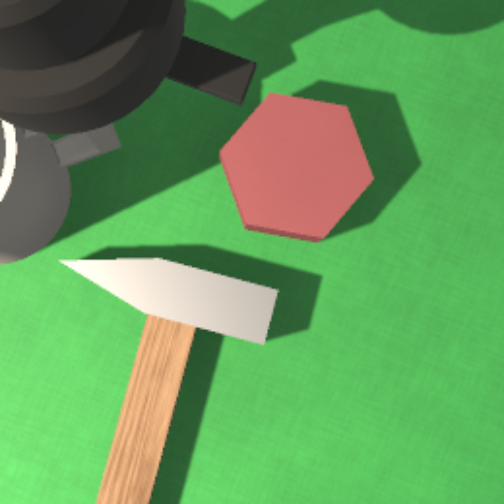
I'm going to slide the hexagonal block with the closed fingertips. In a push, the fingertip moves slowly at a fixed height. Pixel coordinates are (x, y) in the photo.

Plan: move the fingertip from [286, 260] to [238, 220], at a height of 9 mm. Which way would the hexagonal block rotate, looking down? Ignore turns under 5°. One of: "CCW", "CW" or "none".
CW
